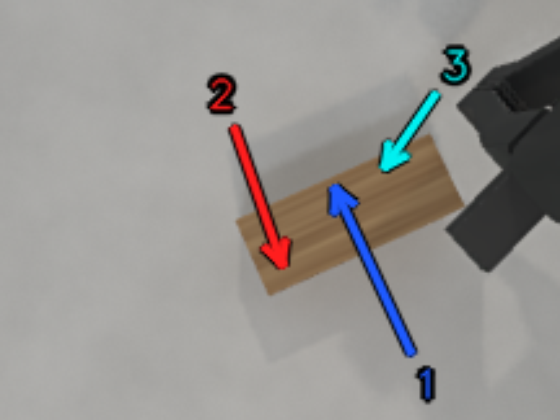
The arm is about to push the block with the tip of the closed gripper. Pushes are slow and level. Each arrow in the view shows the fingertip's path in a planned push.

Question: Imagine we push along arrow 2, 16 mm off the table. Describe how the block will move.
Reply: It slides, and turns counterclockwise by about 45° (seen from above).

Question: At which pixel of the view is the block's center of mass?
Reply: [345, 219]

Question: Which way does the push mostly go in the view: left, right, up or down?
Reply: down

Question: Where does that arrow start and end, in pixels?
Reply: From [234, 128] to [282, 264]
